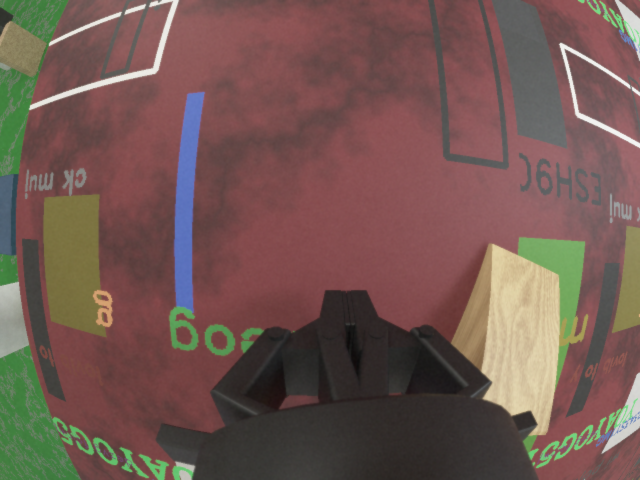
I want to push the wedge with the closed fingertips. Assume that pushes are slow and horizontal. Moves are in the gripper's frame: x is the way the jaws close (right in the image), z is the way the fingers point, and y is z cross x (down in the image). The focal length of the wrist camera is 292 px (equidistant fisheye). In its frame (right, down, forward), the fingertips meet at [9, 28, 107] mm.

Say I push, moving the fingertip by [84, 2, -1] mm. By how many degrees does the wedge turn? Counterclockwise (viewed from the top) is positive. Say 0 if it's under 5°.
-28

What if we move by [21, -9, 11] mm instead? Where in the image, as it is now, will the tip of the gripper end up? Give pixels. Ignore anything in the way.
[395, 279]

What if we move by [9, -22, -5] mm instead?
[377, 272]

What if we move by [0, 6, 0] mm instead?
[343, 326]
